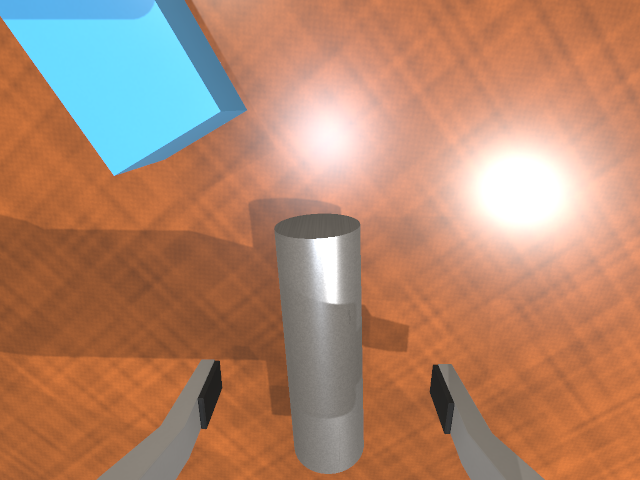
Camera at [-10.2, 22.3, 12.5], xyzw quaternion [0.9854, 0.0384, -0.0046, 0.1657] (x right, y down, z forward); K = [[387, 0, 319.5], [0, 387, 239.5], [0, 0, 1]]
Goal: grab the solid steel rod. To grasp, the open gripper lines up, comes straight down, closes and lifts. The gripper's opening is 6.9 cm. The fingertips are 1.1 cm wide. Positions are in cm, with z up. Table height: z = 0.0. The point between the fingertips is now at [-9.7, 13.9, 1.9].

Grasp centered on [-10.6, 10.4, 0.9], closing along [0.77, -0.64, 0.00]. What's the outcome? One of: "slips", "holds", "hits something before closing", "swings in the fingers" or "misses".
slips
